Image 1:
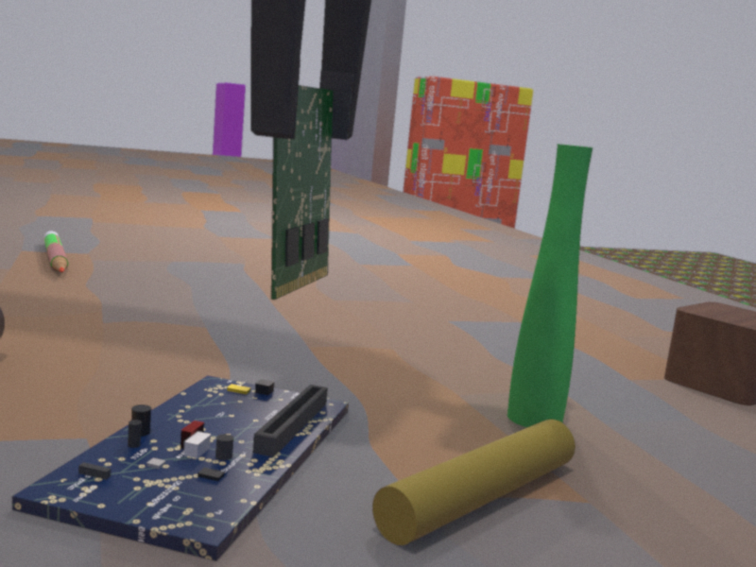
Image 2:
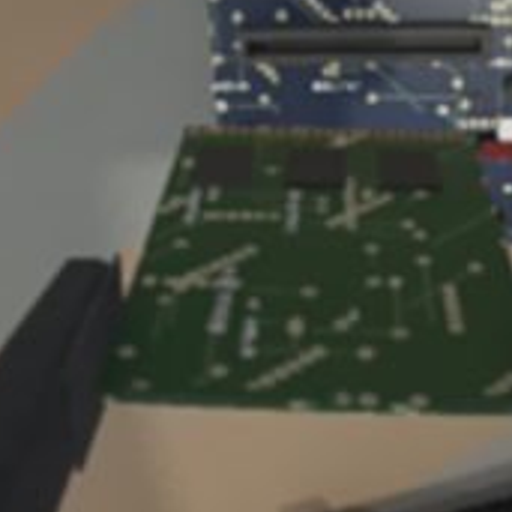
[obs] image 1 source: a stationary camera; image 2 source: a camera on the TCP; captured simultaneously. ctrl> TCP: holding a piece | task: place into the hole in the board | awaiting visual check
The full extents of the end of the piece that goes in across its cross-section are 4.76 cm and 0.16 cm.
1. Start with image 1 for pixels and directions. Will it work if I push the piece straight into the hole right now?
No. Tilt the piece's back end 3 degrees right, pivoting on its leading end. Turn it 3 degrees counterclockwise, as seen from its back end. Move the piece 0.8 mm right and 7.9 mm toward the camera. Then slide it straight in.

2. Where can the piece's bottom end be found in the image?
(301,286)

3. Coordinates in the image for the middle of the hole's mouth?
(294,407)

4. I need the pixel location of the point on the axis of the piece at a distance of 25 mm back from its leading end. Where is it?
(303,216)

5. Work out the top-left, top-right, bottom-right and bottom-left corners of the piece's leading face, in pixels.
(271,299), (323,275), (327,275), (275,300)

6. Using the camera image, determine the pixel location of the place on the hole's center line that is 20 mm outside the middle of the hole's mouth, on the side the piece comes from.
(298,354)

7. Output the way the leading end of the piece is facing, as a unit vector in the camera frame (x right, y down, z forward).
[-0.04, 0.98, 0.20]

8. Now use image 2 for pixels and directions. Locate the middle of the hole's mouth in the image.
(365,46)

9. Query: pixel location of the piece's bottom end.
(328,131)

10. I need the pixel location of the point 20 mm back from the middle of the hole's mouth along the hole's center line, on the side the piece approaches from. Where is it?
(367,73)

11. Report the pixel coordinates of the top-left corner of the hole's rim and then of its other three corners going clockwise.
(246,40), (482,37), (482,53), (247,56)

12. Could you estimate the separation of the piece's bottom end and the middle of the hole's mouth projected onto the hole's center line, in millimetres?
42.7 mm

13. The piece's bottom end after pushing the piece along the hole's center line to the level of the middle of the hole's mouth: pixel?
(330,61)

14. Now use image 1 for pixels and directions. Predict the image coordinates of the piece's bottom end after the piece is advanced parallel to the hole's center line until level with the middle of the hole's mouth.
(292,399)

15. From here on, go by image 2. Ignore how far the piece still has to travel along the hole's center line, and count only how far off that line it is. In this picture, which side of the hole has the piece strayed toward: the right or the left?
It has strayed toward the left.

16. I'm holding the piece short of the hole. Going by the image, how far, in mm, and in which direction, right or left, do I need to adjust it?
7.3 mm, right
